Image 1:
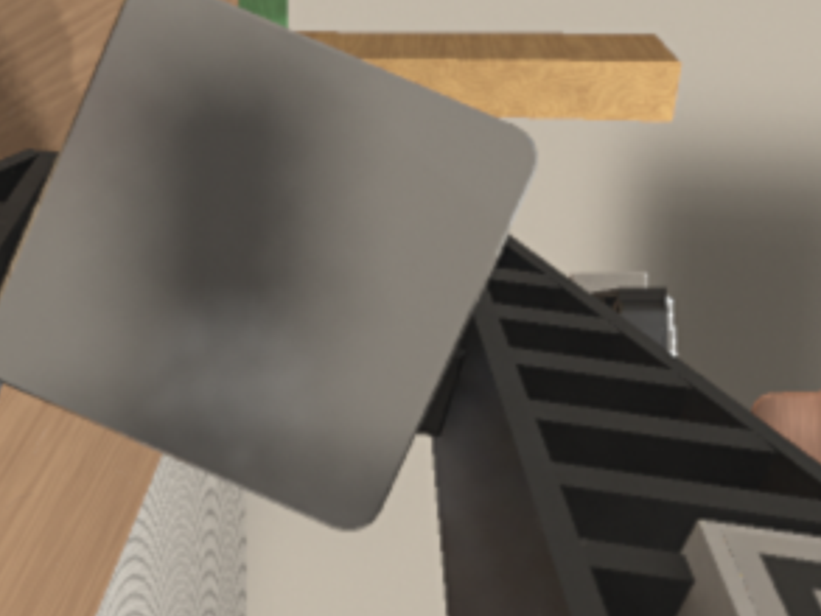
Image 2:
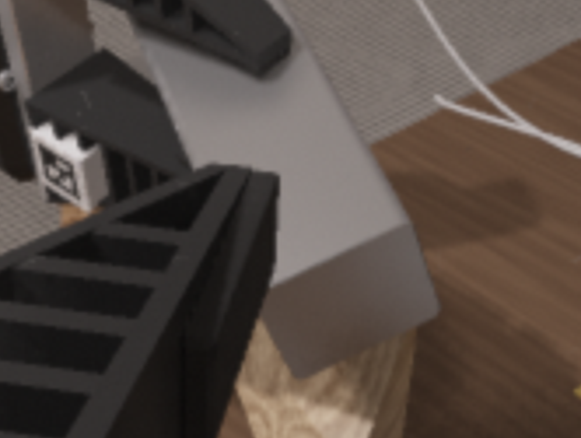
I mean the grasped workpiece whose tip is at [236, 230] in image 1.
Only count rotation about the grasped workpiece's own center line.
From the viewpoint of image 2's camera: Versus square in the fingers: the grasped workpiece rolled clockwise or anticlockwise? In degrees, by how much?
anticlockwise, 16°
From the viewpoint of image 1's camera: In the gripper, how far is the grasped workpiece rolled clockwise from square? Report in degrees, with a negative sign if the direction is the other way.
+16
